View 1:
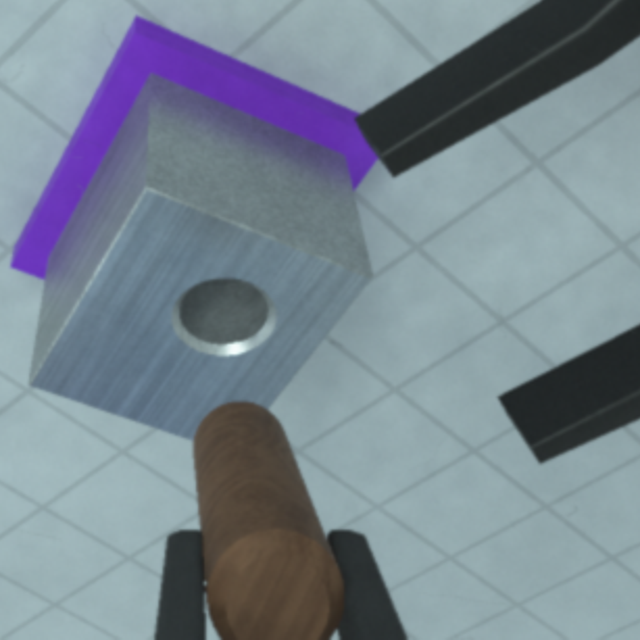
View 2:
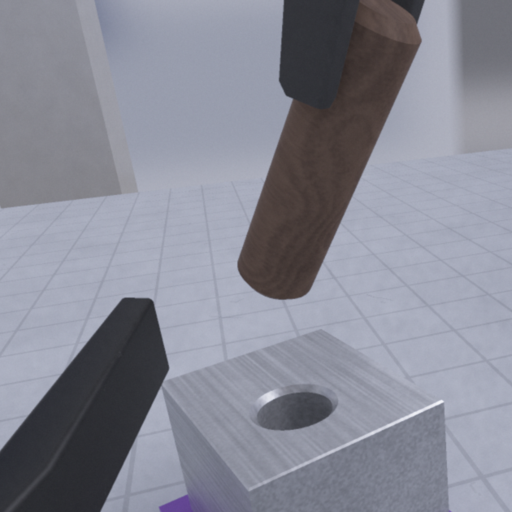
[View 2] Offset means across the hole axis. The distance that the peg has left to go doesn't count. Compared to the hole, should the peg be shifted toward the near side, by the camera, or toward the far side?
Toward the far side, 1.4 mm.

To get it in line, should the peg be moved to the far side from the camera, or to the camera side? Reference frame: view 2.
To the far side from the camera, 1.4 mm.

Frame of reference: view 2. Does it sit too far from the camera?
No.

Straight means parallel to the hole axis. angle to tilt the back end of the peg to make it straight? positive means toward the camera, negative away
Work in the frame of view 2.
-23°

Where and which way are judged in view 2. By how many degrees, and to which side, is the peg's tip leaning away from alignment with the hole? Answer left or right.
23 degrees, left
